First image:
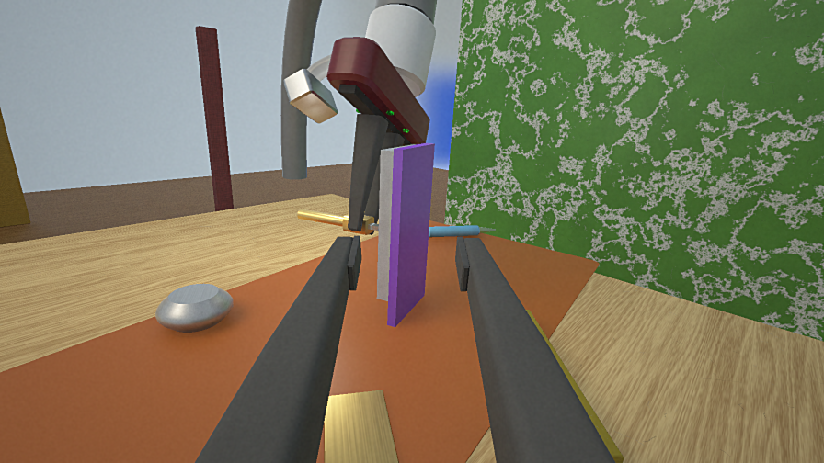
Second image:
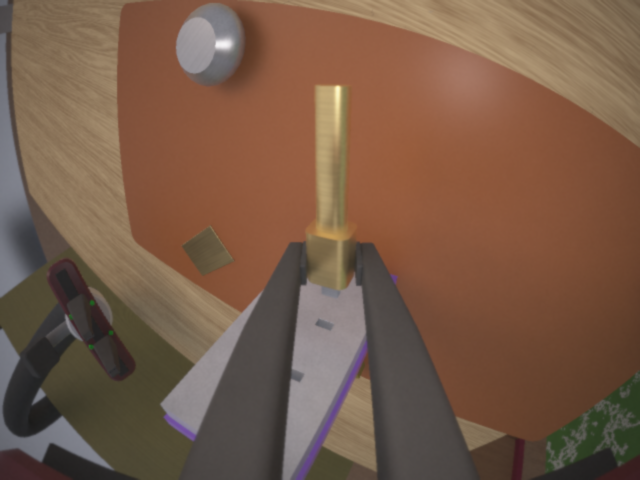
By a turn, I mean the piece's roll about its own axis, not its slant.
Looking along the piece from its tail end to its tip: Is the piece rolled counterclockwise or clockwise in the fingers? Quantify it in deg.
Clockwise, 22 degrees
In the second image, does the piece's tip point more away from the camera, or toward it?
Away
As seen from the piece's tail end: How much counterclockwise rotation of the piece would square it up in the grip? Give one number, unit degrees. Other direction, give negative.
22
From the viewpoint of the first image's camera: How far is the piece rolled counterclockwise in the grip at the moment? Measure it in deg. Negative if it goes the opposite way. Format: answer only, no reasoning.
22
